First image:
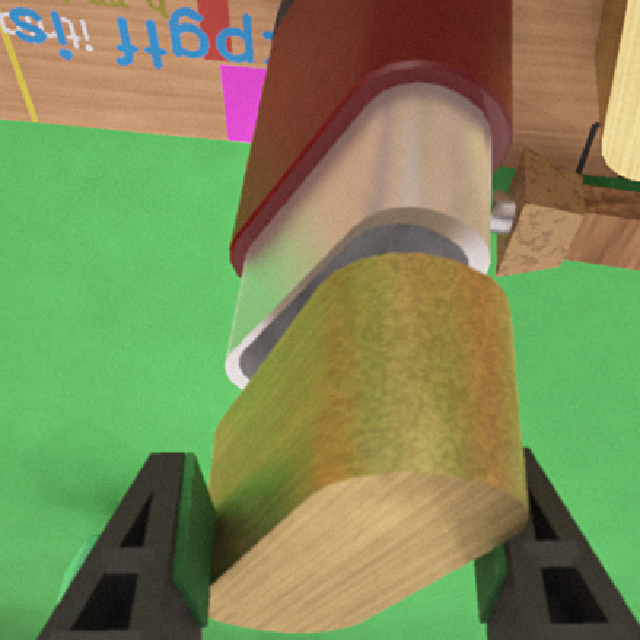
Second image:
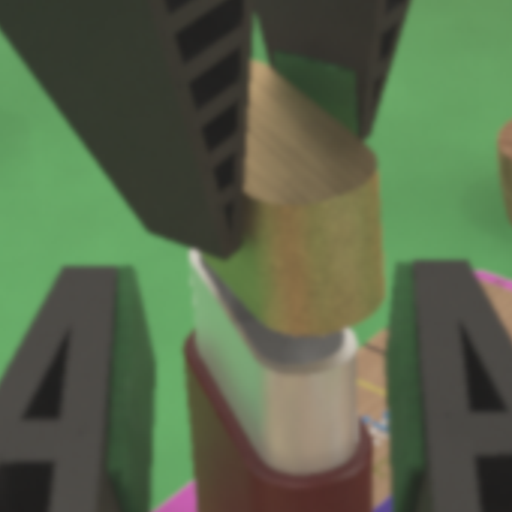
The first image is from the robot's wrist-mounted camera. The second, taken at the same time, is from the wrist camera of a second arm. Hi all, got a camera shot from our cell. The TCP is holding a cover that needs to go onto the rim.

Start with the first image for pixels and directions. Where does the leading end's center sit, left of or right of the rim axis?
right

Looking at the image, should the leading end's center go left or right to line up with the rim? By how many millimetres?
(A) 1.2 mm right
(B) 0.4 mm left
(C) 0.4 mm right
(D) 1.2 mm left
D

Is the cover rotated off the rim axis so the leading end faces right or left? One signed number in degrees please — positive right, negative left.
-4.0

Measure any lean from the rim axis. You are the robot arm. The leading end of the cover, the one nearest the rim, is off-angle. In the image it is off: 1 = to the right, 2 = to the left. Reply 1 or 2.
2

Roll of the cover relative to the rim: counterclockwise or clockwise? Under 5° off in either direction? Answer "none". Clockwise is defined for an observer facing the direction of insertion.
counterclockwise

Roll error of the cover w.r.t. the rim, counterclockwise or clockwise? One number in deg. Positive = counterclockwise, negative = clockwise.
6.4

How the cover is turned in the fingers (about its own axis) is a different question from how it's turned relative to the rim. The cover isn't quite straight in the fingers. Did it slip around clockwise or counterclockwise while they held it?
It slipped around clockwise, 26.6 degrees.

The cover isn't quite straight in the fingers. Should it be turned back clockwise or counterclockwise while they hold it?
It should be turned back counterclockwise, 26.6 degrees.

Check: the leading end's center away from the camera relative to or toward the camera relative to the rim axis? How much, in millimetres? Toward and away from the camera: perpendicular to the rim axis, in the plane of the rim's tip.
toward, 2.2 mm

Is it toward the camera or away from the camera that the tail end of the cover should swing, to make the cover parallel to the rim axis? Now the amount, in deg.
toward, 0.5°

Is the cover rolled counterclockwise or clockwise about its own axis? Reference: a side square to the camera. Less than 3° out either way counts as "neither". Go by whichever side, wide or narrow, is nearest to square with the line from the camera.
clockwise

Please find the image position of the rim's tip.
[343, 323]

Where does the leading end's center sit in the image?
[344, 384]

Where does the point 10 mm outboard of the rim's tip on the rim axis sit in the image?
[336, 381]

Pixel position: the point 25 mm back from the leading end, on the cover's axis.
[340, 557]

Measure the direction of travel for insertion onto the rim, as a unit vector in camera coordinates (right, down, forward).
[0.09, -0.86, 0.50]

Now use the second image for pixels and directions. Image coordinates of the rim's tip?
[268, 295]

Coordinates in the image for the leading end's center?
[271, 249]

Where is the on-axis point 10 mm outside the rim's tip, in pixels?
[266, 251]

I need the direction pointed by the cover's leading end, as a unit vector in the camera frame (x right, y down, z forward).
[0.08, 0.84, 0.54]

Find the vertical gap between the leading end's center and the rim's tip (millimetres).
11.8 mm

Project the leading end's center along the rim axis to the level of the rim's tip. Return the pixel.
[273, 302]

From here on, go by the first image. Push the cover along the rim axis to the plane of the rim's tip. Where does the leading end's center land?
[352, 315]

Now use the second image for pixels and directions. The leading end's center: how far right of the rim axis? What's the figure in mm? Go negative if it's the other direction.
0.9

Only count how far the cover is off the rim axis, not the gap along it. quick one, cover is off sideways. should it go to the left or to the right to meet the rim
to the left

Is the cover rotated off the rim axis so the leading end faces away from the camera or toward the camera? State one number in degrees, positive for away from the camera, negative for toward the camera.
2.6

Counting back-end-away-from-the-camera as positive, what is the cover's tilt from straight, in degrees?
-2.6 degrees

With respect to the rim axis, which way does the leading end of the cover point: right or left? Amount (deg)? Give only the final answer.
right, 3.1°

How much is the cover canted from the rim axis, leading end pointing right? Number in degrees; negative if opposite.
3.1
